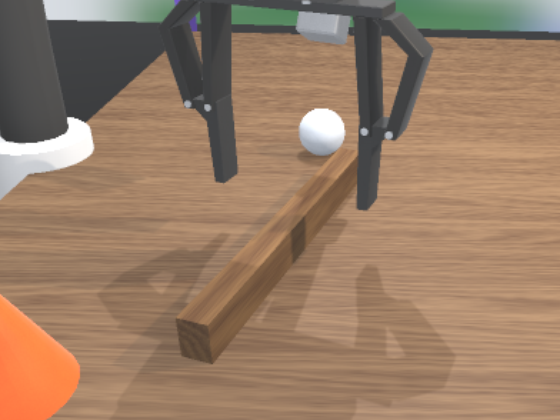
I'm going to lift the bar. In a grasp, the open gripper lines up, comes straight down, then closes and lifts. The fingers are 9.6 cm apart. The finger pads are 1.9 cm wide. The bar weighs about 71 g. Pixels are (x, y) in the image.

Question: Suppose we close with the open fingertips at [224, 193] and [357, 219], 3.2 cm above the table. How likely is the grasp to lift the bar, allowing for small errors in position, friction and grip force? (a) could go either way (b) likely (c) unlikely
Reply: c
